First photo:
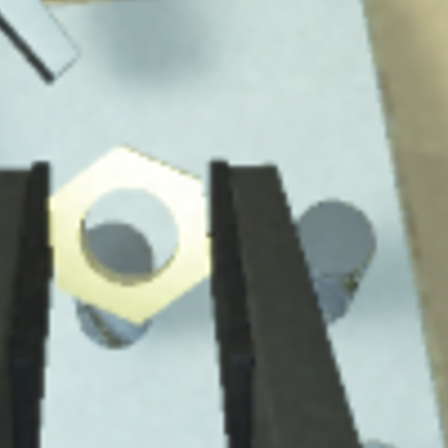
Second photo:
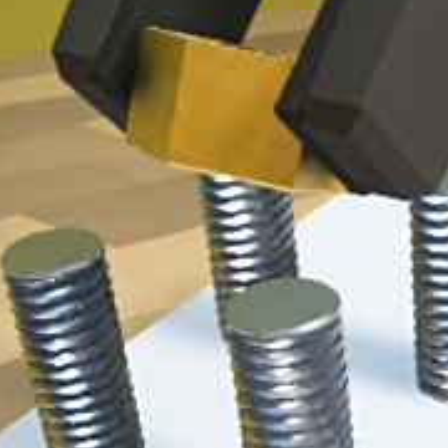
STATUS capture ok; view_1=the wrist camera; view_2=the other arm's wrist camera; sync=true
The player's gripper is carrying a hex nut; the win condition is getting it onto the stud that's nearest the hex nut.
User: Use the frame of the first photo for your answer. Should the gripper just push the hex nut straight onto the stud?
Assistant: No. Tilt the hex nut's rear end 3° right and 24° to the far side, pivoting on its leading end. Shift the hex nut 2.8 mm left. Then slide it straight on.
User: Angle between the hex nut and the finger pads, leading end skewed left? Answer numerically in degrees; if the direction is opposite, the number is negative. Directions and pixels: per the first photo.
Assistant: -3
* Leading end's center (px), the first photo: x=132, y=228
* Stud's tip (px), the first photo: x=112, y=260
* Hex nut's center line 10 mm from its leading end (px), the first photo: x=129, y=235
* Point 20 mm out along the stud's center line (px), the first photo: x=110, y=212
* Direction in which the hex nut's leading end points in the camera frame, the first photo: [0.02, 0.00, 1.00]
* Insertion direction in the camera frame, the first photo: [-0.02, 0.40, 0.91]
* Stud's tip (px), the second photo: x=281, y=303
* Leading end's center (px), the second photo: x=241, y=169
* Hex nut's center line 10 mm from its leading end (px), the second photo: x=262, y=55
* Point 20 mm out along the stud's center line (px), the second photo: x=257, y=96
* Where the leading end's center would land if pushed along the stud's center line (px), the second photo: x=257, y=297
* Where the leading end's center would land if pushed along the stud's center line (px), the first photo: x=133, y=258
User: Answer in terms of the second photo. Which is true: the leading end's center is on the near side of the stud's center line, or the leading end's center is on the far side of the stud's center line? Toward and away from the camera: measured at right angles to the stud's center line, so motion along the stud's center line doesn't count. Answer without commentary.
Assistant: Far side
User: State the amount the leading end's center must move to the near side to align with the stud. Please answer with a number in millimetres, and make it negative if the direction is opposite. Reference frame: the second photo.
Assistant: 1.8
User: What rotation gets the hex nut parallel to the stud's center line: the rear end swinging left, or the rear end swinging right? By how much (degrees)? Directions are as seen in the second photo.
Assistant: Left, 19°
